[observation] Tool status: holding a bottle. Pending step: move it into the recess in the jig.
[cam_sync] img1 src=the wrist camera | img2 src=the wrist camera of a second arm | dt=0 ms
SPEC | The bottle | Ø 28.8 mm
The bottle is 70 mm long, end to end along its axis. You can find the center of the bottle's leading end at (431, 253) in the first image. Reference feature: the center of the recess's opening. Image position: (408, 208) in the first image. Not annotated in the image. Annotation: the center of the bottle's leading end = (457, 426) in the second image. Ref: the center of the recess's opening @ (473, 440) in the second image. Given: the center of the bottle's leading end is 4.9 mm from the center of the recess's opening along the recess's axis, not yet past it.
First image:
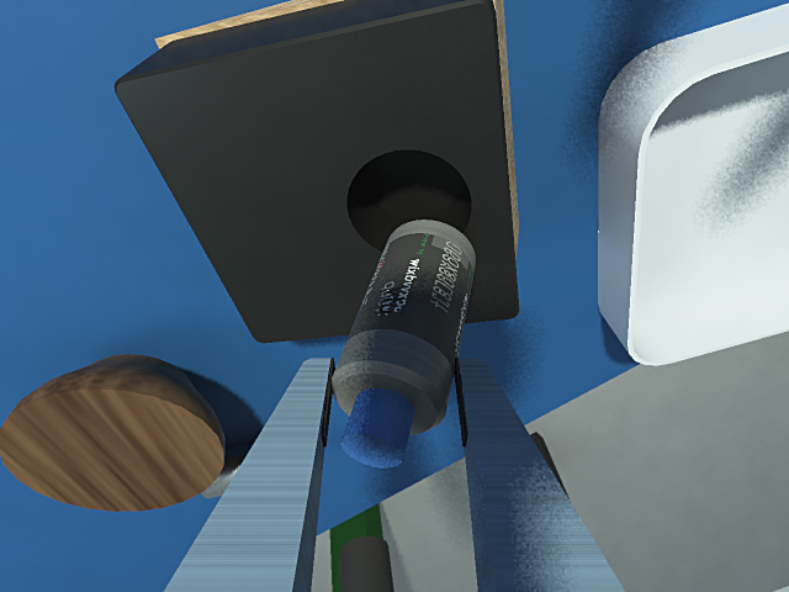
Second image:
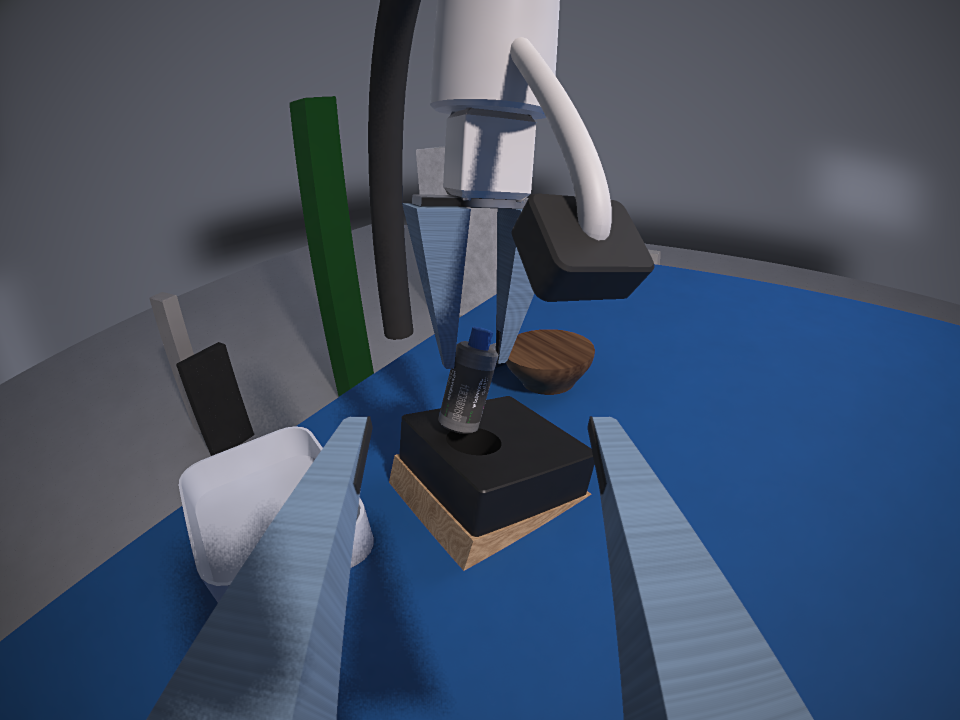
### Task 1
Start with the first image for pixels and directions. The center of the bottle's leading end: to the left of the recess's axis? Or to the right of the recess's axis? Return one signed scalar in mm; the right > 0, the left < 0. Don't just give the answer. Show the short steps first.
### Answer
Leading end at (431, 253), recess at (408, 208)
Gap along the axis ≈ 4.9 mm
Pushed straight in, it lands at (431, 244)
Its miss has a component of 25.5 px to the right
Scale that way ≈ 3.16 px/mm
Offset = 25.5 / 3.16 = 8.1 mm
Answer: 8.1

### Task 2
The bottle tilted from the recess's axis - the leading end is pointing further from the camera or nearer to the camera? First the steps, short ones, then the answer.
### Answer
If it were straight, the bottle would be seen about 37° from end-on
It's seen about 40° from end-on
Its tail end leans 40 - 37 = 3° further from the camera, so its leading end points nearer to the camera
Answer: nearer

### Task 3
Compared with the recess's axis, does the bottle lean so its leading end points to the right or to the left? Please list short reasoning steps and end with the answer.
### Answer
Leading end at (431, 253)
50 mm back along its center line: (393, 378)
If it were straight, that would be at (426, 376)
The difference has a component of 32.5 px to the left
At about 4.05 px/mm, that's 32.5 / 4.05 = 8.0 mm
Its tail end leans asin(8.0 / 50) = 9° that way, so its leading end points to the right
Answer: right

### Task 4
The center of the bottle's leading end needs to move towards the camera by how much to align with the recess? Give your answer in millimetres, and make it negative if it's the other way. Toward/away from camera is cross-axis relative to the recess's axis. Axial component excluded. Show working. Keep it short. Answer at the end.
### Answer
The first image: leading end at (431, 253), recess at (408, 208)
The second image: leading end at (457, 426), recess at (473, 440)
Let g be the gap along the axis, d the offset away from the first image's camera, and s the offset to the right in the first image
s ≈ 8.1 mm
In the first image it looks 13.4 mm out along the axis: 0.53 g + 0.85 d - 0.04 s = 13.4
In the second image it looks 8.5 mm out along the axis: 0.87 g + 0.45 d - 0.2 s = 8.5
Solving: g = 4.8 mm, d = 13.1 mm
Answer: 13.1
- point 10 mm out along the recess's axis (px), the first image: (406, 226)
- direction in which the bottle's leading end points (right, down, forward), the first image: [0.24, -0.68, 0.69]
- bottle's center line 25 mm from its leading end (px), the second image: (466, 393)
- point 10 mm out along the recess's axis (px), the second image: (475, 427)
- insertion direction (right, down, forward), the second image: [-0.12, 0.93, 0.34]
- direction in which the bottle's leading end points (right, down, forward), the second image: [-0.25, 0.94, 0.23]
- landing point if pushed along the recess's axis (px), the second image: (456, 432)

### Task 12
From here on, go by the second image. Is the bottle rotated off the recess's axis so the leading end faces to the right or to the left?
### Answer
left

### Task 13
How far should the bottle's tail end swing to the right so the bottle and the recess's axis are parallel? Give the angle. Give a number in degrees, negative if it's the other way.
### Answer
-7
